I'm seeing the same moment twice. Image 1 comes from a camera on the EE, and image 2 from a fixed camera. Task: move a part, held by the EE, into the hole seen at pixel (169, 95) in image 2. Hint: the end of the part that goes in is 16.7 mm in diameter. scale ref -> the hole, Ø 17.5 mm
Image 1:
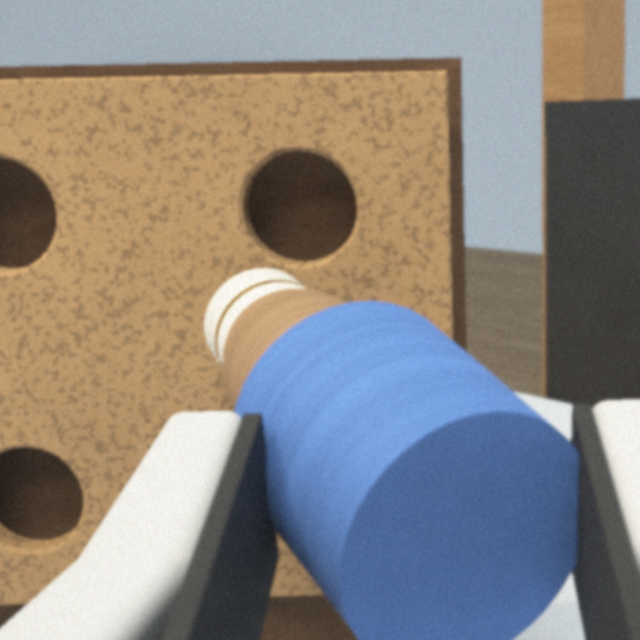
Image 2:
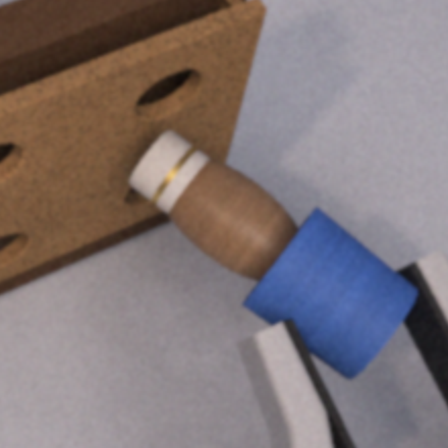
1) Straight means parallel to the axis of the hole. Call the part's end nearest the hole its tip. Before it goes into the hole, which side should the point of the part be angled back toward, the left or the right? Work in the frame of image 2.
It should be angled back toward the right.
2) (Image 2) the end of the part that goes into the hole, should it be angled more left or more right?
right
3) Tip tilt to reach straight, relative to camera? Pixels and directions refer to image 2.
17° away from the camera.
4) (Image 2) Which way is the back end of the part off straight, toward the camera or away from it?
Away from the camera, by 17°.
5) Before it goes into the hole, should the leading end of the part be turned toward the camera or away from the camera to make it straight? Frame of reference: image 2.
away
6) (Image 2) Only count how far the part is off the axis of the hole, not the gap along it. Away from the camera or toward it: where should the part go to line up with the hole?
Toward it
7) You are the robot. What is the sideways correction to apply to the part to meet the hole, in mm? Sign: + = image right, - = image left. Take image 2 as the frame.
+11.3 mm
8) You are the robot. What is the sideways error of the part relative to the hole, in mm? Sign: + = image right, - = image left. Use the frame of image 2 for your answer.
-11.3 mm
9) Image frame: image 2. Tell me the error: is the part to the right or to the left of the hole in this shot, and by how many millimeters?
To the left, 11.3 millimeters
